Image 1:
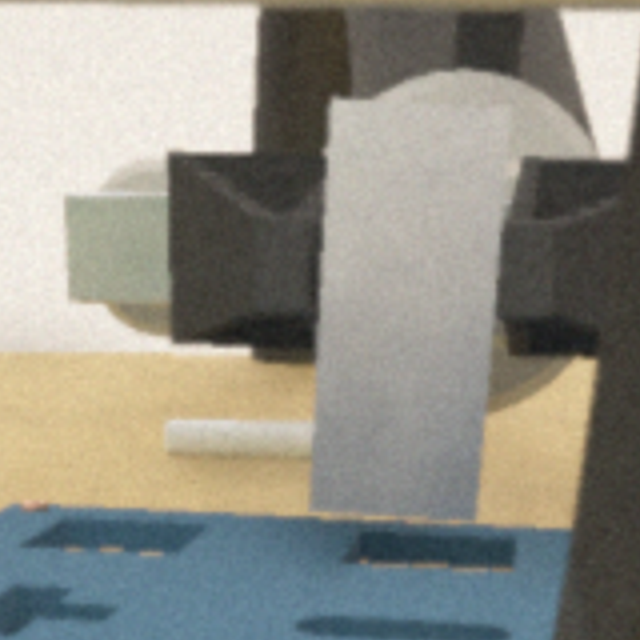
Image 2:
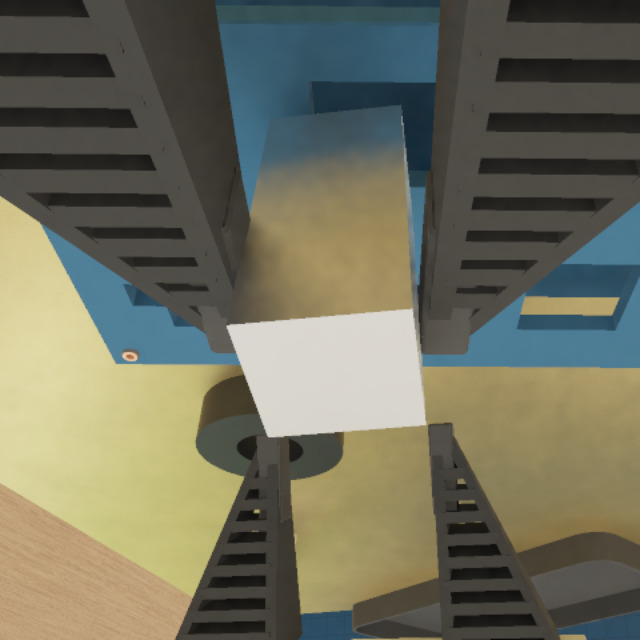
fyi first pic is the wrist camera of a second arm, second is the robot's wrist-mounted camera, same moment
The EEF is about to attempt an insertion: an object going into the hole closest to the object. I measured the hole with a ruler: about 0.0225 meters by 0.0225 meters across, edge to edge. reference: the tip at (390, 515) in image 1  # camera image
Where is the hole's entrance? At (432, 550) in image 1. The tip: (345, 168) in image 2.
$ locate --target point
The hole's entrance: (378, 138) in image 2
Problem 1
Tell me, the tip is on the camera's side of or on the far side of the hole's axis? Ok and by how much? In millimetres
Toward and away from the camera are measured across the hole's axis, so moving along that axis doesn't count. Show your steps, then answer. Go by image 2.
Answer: Image 2: tip at (345, 168), hole at (378, 138)
Image 1: tip at (390, 515), hole at (432, 550)
Let g be the gap along the axis, d the offset away from image 2's camera, and s the offset to the right in image 2
s ≈ -5.5 mm
In image 2 it looks 5.2 mm out along the axis: 0.63 g + 0.78 d + 0.03 s = 5.2
In image 1 it looks 4.4 mm out along the axis: 0.98 g - 0.19 d - 0.02 s = 4.4
Solving: g = 4.9 mm, d = 2.9 mm
Final answer: far side, 2.9 mm
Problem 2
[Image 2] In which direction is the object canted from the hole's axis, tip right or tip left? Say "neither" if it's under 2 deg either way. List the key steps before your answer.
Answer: Tip at (345, 168)
30 mm back along its center line: (338, 283)
If it were straight, that would be at (337, 306)
The difference has a component of 1.7 px right
At about 6.93 px/mm, that's 1.7 / 6.93 = 0.2 mm
Its rear end leans asin(0.2 / 30) = 0° that way
Final answer: neither
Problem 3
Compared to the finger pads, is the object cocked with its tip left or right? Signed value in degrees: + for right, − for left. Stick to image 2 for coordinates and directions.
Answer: -1
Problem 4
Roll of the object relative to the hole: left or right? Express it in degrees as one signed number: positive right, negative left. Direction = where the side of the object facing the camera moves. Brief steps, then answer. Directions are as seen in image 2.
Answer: Across its tip, its midline runs from (283, 175) to (407, 162)
Matched to the hole, that would run from (282, 168) to (407, 168)
So it's rolled about 7° left
Final answer: -7
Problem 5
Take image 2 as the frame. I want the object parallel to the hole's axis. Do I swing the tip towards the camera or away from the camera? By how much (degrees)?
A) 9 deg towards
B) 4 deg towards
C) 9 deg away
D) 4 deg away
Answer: A
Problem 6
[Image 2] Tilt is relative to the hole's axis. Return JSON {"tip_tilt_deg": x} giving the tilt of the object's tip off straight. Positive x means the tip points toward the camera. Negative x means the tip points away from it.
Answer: {"tip_tilt_deg": -9}
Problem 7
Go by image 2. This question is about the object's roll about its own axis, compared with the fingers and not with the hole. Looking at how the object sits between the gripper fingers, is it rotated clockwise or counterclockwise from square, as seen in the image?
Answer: Counterclockwise
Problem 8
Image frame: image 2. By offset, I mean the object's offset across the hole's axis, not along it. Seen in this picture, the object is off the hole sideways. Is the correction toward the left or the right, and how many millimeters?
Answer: Toward the right, 5.5 mm
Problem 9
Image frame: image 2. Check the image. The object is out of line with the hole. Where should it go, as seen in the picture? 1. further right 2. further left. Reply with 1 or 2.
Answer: 1
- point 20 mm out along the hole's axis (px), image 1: (440, 397)
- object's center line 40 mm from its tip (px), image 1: (412, 193)
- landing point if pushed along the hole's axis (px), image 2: (346, 149)
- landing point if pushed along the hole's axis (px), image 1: (389, 552)
